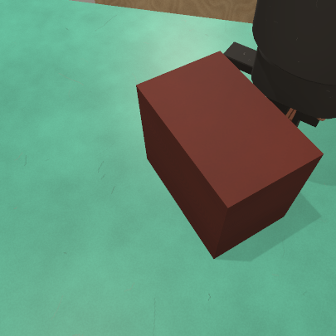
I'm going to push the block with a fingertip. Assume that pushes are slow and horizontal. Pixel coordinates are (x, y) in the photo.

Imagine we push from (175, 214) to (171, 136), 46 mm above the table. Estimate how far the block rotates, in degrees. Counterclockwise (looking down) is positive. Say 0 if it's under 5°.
-14
